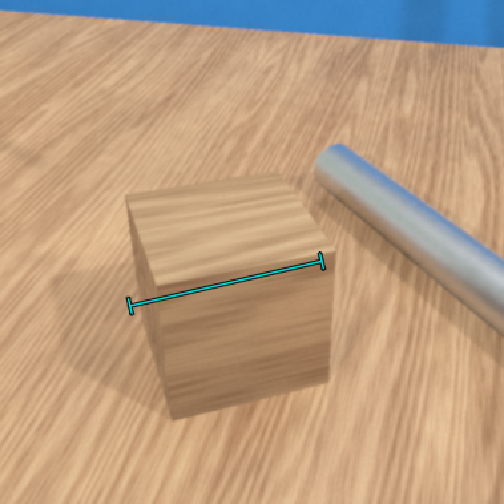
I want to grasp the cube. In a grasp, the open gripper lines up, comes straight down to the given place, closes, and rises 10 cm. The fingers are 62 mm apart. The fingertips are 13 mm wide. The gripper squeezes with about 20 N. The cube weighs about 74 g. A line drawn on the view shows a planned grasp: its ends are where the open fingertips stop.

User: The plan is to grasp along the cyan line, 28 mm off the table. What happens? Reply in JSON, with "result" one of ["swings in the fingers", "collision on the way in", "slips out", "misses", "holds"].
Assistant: {"result": "holds"}
